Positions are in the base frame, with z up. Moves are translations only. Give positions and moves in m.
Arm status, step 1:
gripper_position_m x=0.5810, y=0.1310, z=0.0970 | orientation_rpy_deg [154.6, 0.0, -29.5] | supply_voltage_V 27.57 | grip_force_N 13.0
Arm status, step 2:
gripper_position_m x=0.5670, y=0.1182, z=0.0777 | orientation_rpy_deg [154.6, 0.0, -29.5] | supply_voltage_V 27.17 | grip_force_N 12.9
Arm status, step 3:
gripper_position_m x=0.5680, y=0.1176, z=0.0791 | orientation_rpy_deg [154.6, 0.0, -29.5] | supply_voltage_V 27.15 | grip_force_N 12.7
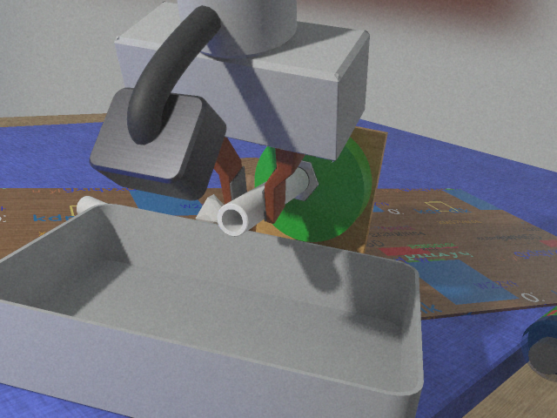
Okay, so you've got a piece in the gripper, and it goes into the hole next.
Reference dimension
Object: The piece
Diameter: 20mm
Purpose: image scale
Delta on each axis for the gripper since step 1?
x=-0.0130, y=-0.0134, z=-0.0179
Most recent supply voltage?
27.15 V
